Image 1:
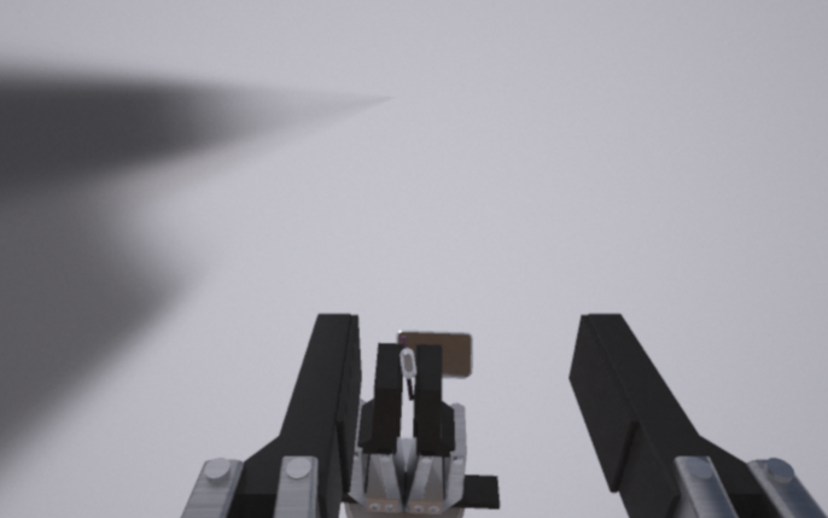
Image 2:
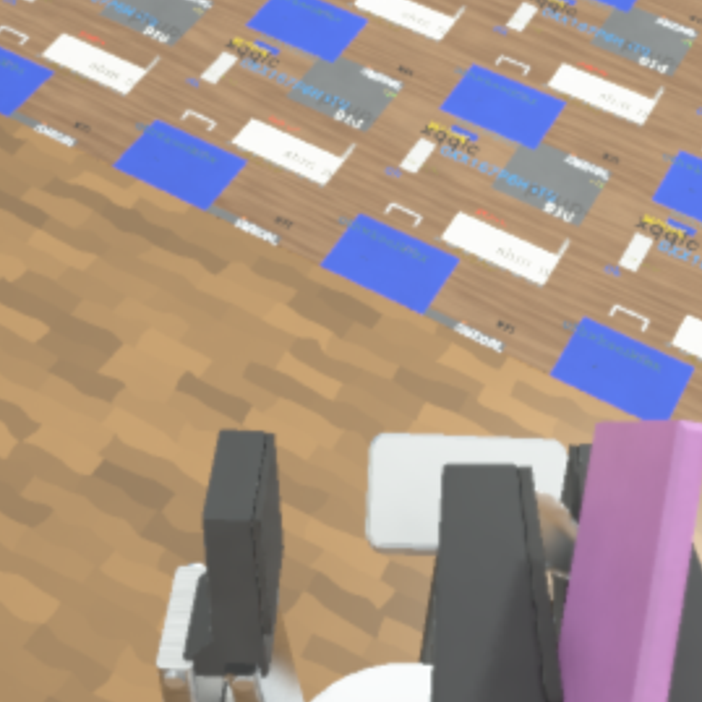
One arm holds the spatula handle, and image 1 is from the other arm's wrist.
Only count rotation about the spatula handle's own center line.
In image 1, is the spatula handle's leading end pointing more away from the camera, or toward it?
Toward
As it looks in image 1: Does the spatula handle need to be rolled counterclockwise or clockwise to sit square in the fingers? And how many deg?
Clockwise, 10.1°
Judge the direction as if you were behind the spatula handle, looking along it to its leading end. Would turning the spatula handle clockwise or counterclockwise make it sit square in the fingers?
Counterclockwise
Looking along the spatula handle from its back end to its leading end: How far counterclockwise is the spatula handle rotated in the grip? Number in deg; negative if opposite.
-10.1
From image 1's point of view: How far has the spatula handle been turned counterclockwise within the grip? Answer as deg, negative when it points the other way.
10.1
